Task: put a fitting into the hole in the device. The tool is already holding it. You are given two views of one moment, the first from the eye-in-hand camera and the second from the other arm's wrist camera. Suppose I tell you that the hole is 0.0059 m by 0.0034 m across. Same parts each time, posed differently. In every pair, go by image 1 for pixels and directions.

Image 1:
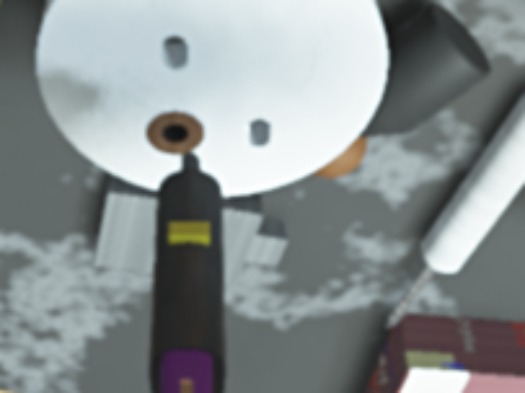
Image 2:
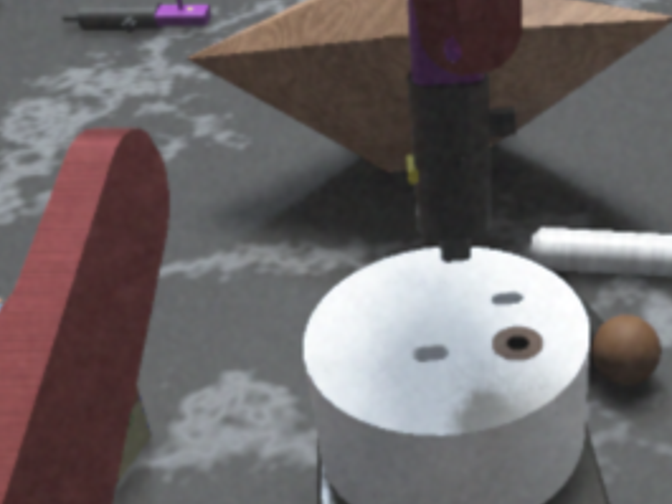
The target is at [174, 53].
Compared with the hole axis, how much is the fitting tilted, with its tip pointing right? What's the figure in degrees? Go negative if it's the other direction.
+1
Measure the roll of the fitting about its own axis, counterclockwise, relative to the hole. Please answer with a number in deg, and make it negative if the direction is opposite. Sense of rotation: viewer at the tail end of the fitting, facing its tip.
0
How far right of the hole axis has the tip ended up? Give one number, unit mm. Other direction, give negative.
+2.2
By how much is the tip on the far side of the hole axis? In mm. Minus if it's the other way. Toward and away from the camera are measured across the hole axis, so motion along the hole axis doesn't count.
+5.1
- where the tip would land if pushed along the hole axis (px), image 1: [190, 82]

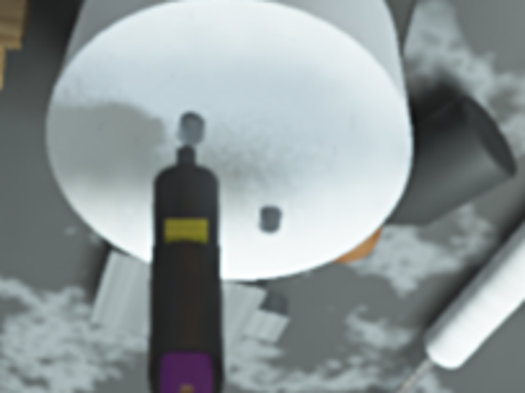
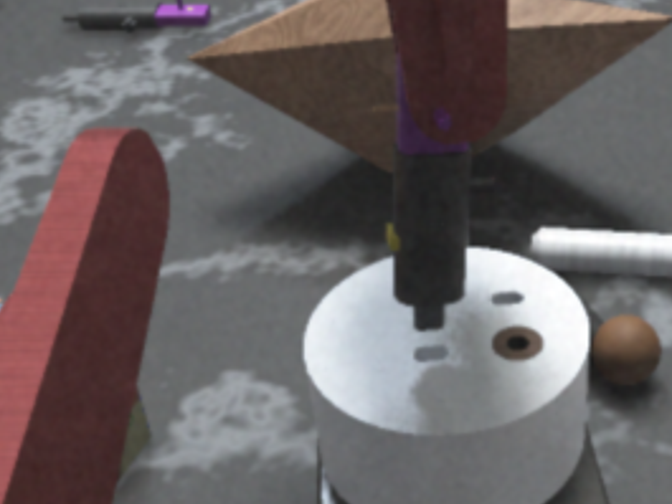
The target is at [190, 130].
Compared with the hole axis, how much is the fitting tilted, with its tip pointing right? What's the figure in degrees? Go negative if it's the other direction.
-5
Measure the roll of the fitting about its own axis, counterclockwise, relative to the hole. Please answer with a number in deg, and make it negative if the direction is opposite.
+4
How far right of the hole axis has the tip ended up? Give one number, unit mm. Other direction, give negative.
0.0
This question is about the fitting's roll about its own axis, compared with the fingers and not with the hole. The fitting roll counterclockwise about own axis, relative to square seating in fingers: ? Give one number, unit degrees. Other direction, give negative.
0
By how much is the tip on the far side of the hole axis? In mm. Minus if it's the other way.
0.0
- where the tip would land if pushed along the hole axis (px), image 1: [190, 130]

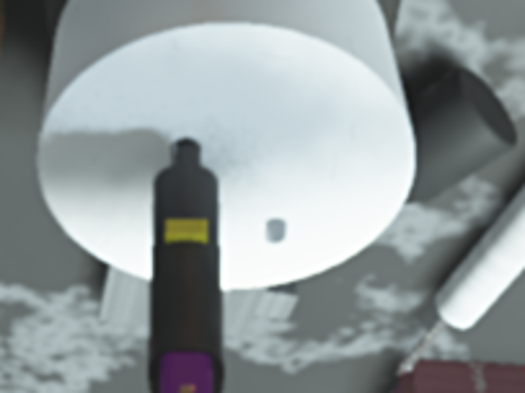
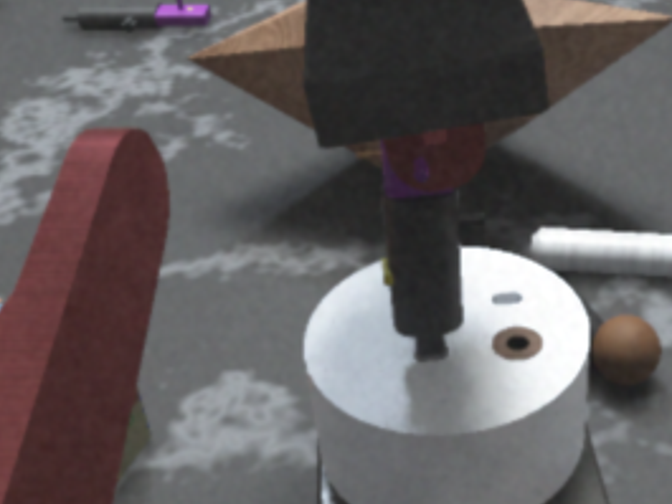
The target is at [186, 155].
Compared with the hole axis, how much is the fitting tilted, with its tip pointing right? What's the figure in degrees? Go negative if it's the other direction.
0
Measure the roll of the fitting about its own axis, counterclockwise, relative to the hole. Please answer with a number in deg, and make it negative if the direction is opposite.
0
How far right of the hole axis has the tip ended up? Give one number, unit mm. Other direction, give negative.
0.0
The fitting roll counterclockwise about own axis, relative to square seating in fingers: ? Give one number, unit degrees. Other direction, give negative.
0
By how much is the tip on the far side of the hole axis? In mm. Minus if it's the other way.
0.0
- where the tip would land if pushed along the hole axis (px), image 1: [186, 155]
